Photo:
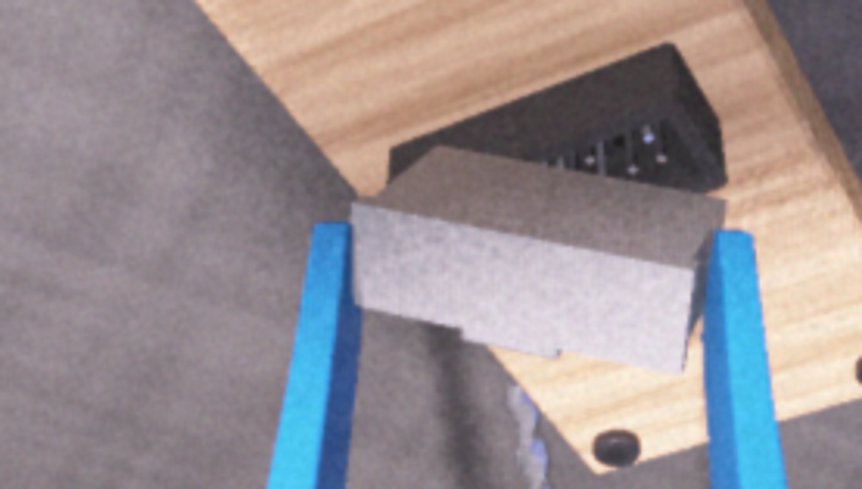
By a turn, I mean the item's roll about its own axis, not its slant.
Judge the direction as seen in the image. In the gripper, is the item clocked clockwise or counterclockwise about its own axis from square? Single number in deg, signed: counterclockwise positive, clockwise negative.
-3.8

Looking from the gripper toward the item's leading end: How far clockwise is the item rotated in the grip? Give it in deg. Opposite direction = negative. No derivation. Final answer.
3.8
